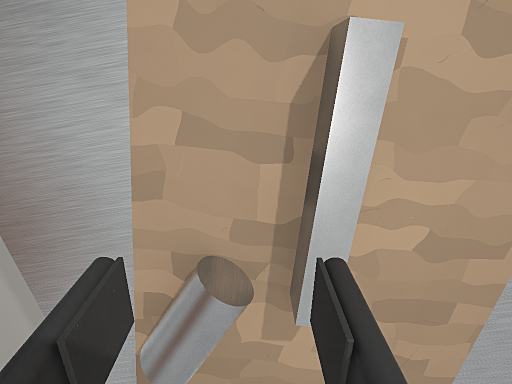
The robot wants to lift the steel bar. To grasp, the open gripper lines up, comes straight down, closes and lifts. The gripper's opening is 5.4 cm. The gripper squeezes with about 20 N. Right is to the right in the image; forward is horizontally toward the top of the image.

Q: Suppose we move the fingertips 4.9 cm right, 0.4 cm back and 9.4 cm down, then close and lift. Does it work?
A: Yes.

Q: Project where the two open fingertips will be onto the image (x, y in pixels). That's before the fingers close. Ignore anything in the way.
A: (272, 188) and (361, 188)

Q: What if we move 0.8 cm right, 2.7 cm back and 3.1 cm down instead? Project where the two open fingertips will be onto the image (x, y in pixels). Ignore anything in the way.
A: (186, 290) and (313, 290)
